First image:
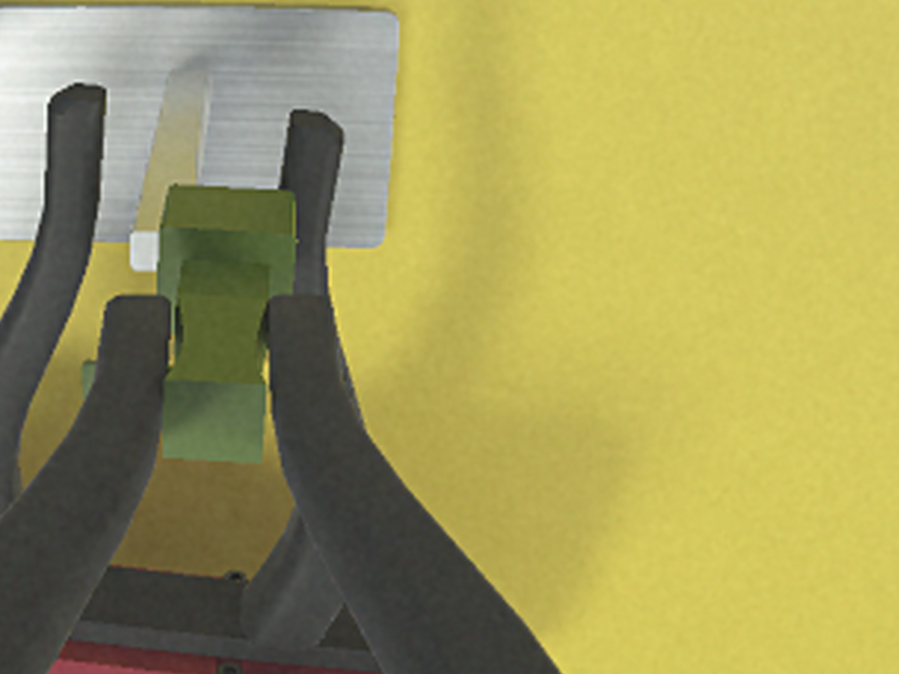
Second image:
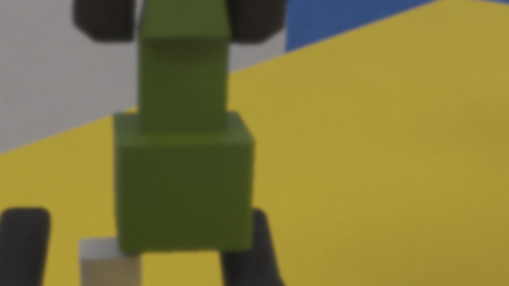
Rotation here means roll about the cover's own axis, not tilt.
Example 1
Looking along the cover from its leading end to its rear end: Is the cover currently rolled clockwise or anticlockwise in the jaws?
anticlockwise
